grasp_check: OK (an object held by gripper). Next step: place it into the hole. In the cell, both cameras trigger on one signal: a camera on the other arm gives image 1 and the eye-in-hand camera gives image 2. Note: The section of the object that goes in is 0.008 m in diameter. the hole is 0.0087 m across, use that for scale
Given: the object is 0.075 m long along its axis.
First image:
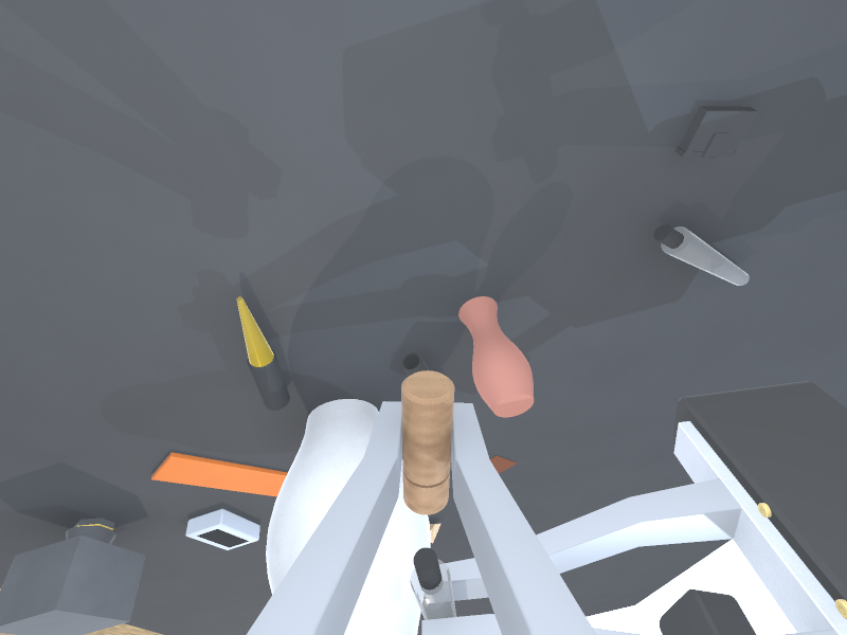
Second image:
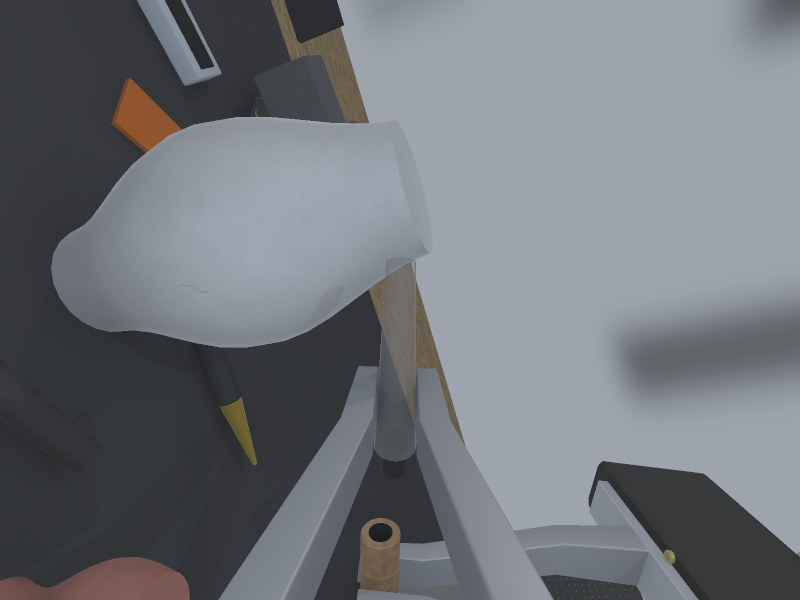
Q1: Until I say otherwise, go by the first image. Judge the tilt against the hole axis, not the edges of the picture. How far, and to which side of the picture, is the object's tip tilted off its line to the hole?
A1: 10° to the left

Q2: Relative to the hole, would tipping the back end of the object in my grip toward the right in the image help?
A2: No

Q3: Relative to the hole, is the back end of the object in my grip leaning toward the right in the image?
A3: Yes

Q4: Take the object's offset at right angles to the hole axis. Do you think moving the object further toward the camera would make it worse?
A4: Yes

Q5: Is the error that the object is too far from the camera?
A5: No
